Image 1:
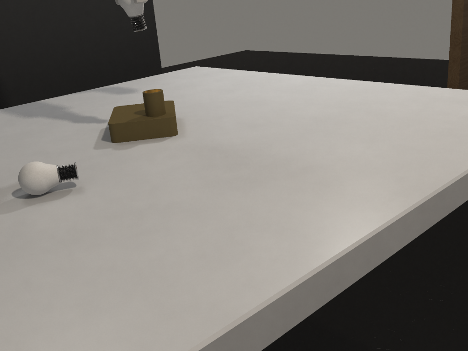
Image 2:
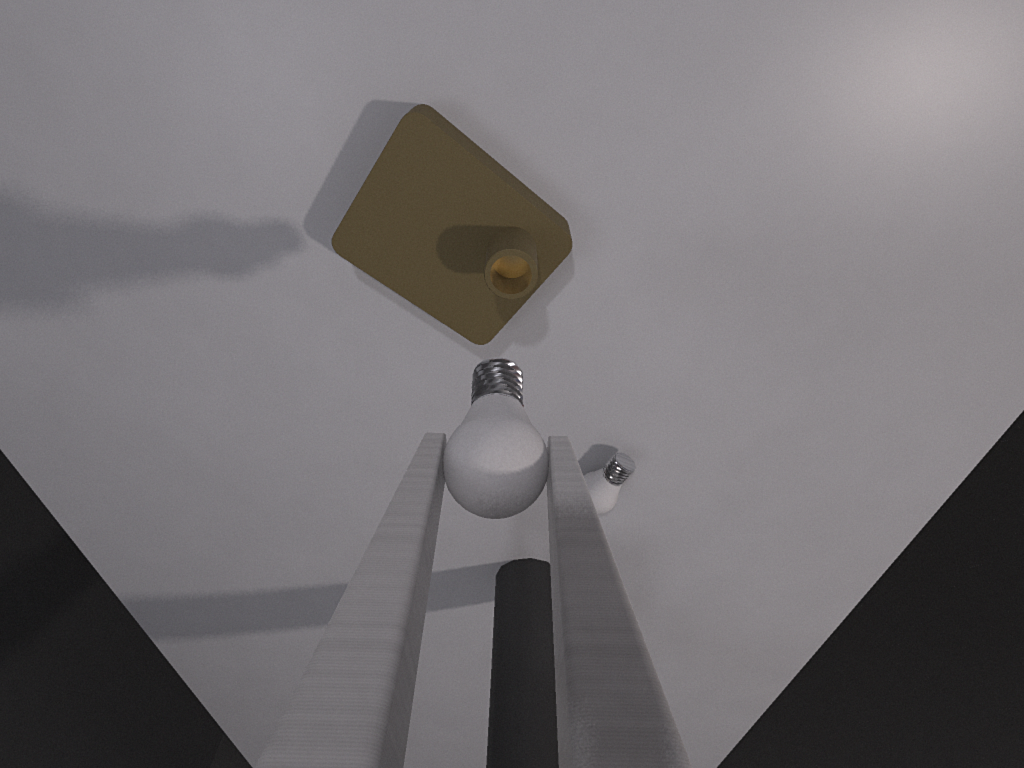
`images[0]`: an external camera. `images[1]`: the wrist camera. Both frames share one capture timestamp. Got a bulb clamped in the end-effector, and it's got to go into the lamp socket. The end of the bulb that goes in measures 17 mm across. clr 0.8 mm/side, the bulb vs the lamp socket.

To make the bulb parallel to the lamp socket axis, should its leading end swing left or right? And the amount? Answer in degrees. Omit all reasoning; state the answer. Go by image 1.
Left, 7 degrees
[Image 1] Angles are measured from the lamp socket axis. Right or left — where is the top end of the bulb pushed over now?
It is pushed over to the left.
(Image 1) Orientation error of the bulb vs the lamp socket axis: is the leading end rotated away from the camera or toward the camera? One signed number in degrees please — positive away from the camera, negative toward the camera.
7
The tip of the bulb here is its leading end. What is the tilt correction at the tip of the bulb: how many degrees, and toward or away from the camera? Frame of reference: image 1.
7° toward the camera
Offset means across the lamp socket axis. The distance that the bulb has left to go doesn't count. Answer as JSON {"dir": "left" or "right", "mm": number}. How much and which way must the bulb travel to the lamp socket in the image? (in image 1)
{"dir": "right", "mm": 4.5}
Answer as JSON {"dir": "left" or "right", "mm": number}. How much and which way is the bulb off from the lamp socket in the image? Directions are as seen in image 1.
{"dir": "left", "mm": 4.5}
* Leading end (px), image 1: [140, 29]
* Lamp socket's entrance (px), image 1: [152, 91]
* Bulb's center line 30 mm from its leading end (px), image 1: [132, 2]
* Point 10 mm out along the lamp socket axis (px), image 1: [151, 82]
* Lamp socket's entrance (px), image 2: [510, 275]
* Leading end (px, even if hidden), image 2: [497, 374]
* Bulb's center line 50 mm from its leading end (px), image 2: [495, 508]
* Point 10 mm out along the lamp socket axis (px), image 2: [510, 285]
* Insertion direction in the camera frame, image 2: [0.01, -0.60, 0.80]
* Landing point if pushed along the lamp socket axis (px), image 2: [503, 281]
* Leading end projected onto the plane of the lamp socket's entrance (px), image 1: [148, 91]
